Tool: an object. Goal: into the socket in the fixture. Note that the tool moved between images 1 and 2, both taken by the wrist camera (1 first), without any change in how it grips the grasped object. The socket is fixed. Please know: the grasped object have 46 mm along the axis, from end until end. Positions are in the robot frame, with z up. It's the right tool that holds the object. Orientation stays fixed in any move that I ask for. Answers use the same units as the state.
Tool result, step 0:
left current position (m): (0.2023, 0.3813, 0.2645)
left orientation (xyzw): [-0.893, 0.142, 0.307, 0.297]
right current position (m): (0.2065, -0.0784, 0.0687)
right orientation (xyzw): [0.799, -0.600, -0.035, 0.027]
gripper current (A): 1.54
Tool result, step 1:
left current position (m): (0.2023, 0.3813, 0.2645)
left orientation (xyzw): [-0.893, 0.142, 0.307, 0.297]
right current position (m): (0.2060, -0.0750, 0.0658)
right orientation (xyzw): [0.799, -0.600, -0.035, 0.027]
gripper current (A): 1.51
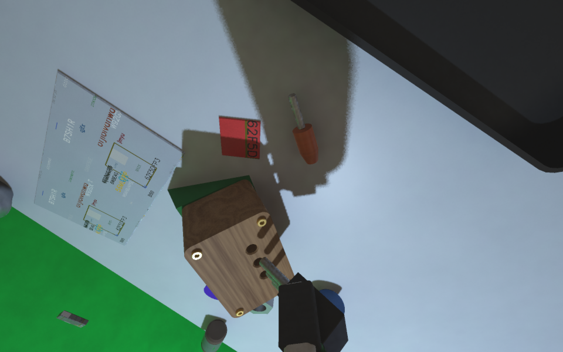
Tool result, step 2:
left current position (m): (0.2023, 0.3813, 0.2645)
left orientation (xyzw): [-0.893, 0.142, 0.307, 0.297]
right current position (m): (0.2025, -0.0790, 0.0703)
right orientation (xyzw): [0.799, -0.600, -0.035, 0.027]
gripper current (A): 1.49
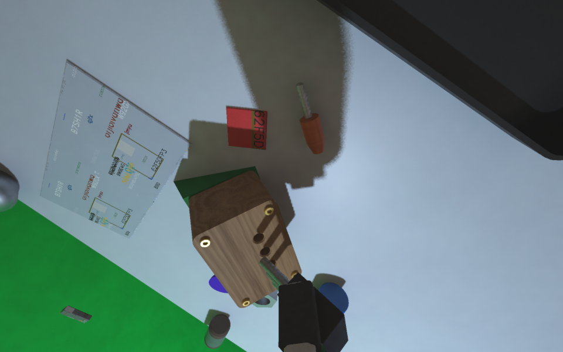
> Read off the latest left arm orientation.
[-0.893, 0.142, 0.307, 0.297]
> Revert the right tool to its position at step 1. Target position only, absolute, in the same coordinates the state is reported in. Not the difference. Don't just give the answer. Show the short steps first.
Now at (0.2025, -0.0790, 0.0703)
Move by (0.0035, 0.0040, -0.0045)
x: 0.2025 + 0.0035 = 0.2060
y: -0.0790 + 0.0040 = -0.0750
z: 0.0703 - 0.0045 = 0.0658
Answer: (0.2060, -0.0750, 0.0658)
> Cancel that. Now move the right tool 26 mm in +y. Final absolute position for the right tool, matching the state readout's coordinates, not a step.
(0.2025, -0.0530, 0.0703)
